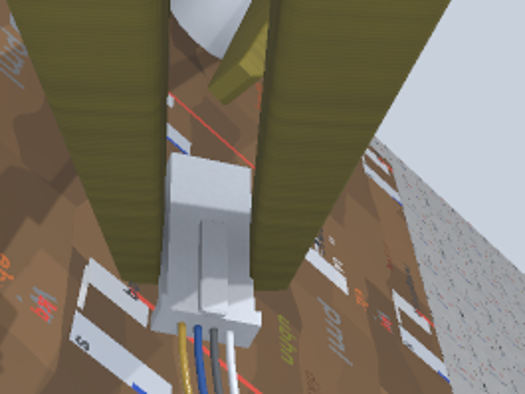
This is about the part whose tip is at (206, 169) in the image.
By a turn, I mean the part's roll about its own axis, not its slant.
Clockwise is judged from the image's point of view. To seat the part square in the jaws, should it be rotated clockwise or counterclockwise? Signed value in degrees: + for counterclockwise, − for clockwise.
15
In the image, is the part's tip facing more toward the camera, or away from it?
Away
